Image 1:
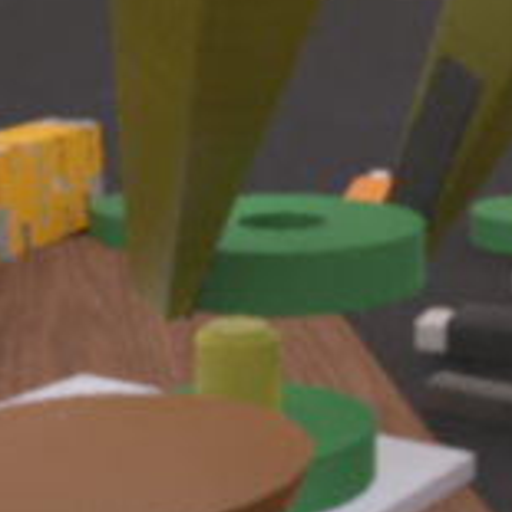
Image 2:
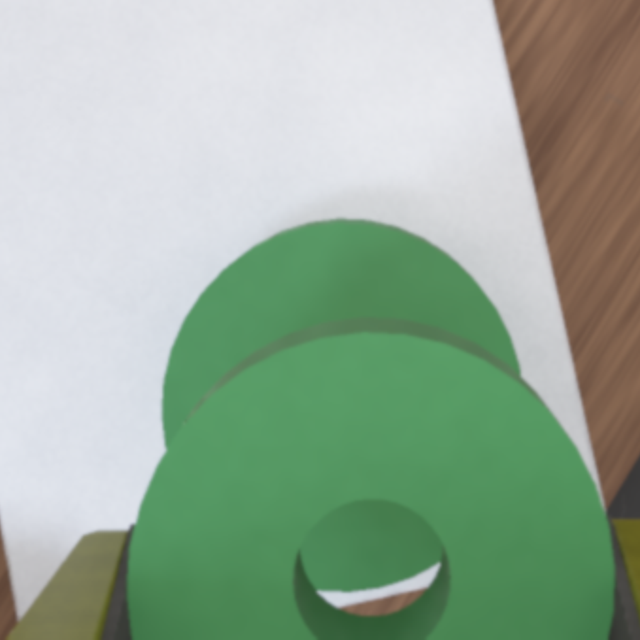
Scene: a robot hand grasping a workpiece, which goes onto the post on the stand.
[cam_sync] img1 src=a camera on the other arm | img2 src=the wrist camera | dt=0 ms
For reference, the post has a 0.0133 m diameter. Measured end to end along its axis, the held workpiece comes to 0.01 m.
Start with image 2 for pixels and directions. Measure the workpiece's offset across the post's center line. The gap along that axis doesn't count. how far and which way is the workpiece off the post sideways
3.6 mm right
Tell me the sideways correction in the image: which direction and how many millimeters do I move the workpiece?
Left, 3.6 mm
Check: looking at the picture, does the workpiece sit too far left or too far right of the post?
Too far right
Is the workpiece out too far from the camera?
Yes
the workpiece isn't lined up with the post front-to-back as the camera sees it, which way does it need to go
forward, toward the camera
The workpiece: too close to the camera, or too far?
Too far
